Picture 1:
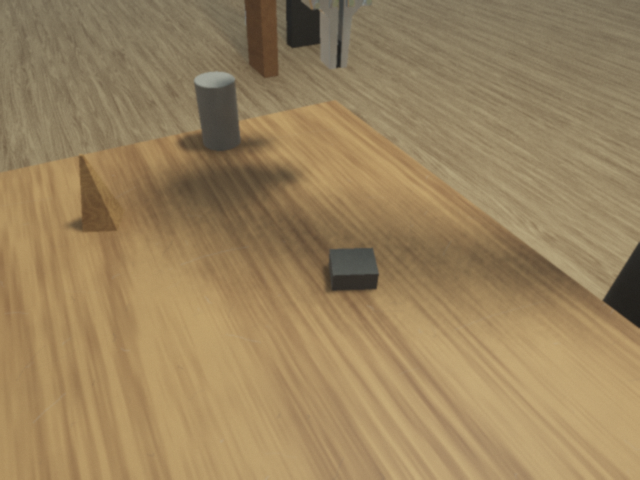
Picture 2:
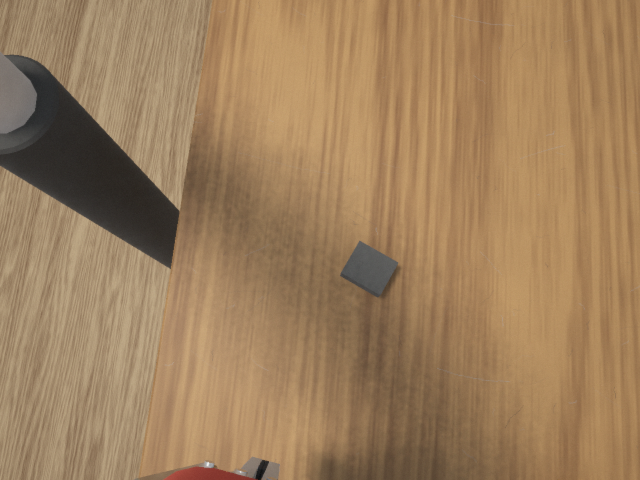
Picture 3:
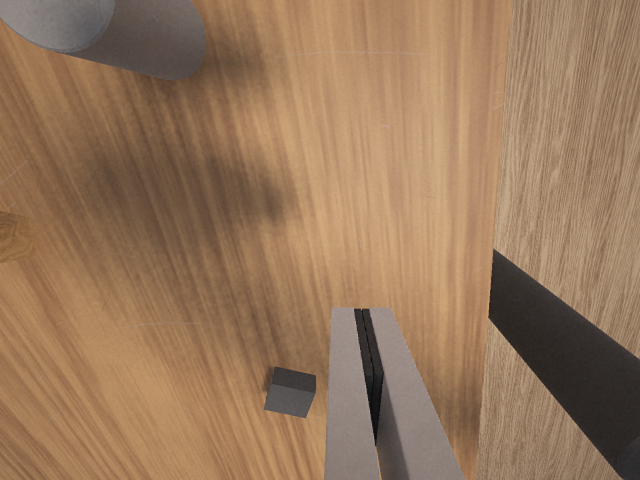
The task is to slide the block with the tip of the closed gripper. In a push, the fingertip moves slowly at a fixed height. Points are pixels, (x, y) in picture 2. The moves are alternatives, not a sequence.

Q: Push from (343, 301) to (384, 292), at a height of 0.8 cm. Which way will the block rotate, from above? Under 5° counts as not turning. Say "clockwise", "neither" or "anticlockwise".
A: anticlockwise

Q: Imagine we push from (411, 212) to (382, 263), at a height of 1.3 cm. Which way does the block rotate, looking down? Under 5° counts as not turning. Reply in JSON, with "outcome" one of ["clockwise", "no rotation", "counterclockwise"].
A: {"outcome": "clockwise"}

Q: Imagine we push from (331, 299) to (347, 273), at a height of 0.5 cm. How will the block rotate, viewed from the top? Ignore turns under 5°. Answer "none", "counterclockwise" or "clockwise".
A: clockwise

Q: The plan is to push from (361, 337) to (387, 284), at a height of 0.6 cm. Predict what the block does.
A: It slides, and turns counterclockwise by about 40° (seen from above).

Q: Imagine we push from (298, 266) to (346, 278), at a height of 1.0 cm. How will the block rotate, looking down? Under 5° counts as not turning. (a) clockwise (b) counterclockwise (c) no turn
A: b

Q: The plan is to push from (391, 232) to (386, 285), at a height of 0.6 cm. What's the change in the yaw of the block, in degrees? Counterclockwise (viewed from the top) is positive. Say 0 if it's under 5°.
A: -52

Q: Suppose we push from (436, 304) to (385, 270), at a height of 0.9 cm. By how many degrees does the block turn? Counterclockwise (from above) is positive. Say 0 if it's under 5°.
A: 16

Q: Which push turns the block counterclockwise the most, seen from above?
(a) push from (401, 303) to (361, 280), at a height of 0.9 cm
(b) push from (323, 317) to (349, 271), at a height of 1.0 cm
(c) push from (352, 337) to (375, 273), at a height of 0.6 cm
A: (c)
